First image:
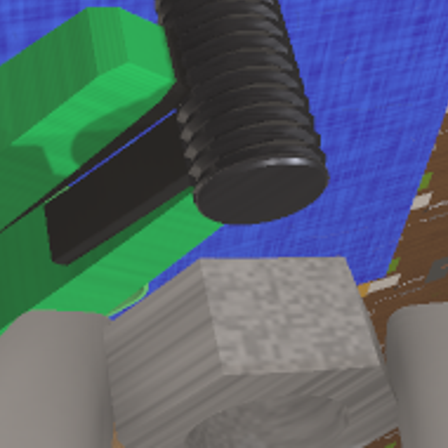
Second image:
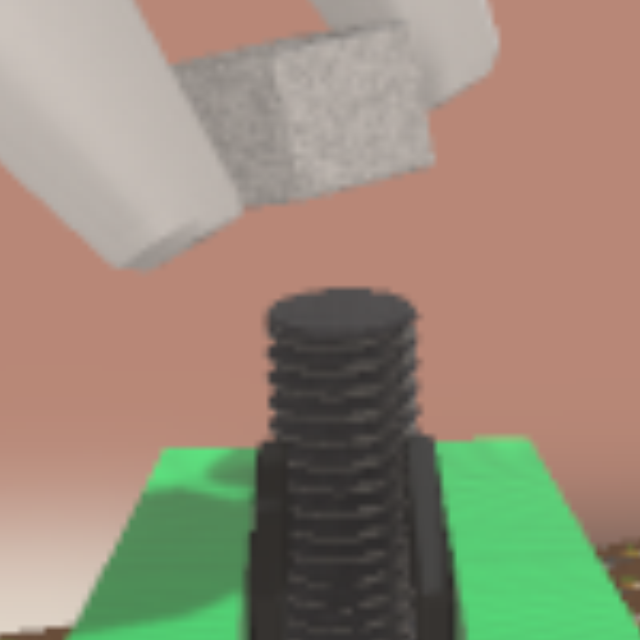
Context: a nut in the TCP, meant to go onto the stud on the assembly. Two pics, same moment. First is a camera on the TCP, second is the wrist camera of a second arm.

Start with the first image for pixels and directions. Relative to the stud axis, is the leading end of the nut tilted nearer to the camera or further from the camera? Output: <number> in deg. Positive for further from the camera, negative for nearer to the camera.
12
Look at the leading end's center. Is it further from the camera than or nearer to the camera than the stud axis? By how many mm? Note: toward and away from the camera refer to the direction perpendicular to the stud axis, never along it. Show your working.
The first image: leading end at [241, 324], stud at [264, 195]
The second image: leading end at [304, 183], stud at [341, 308]
Let g be the gap along the axis, d the offset away from the first image's camera, and s the offset to the right in the first image
s ≈ -3.6 mm
In the first image it looks 8.2 mm out along the axis: 0.9 g + 0.44 d + 0.01 s = 8.2
In the second image it looks -1.9 mm across the axis (right is positive): 0.79 d + 0.62 s = -1.9
Solving: g = 8.9 mm, d = 0.4 mm
Final answer: 0.4 mm further
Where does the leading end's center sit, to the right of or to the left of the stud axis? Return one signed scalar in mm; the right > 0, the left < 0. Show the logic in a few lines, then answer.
Leading end at [241, 324], stud at [264, 195]
Gap along the axis ≈ 9.0 mm
Pushed straight on, it lands at [214, 209]
Its miss has a component of 51.3 px to the left
Scale that way ≈ 14.26 px/mm
Offset = 51.3 / 14.26 = 3.6 mm
Final answer: -3.6
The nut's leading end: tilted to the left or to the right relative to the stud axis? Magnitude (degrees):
0°
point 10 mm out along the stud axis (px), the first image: [298, 323]
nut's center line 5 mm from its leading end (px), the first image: [256, 387]
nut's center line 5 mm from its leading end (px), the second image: [288, 103]
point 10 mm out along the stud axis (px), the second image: [335, 154]
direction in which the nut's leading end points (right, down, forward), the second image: [0.20, 0.97, 0.10]
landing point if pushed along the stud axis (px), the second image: [310, 323]
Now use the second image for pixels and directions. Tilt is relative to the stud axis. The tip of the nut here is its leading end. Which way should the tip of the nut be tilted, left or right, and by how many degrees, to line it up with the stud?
Left, 9 degrees
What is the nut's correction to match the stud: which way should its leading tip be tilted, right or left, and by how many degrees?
Left, 9 degrees
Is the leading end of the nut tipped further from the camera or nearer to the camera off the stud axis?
nearer
